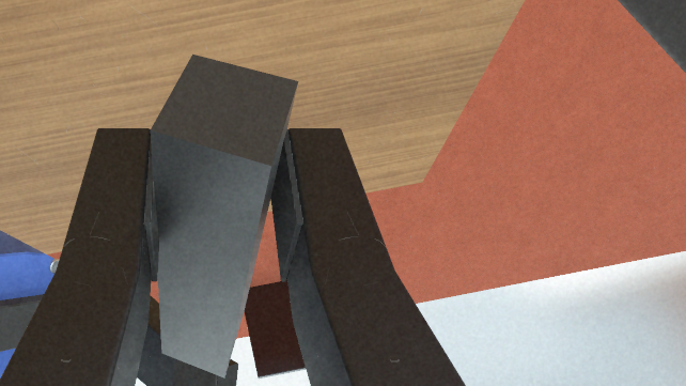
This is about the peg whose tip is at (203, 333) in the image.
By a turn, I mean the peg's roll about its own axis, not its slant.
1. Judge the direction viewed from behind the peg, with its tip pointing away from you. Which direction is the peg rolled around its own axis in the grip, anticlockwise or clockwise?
Clockwise

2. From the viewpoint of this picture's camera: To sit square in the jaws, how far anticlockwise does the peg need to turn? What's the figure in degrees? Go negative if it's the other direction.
20

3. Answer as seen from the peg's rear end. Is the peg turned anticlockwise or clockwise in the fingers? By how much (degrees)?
Clockwise, 20°

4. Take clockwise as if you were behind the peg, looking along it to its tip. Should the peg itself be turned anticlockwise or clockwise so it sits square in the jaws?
Anticlockwise
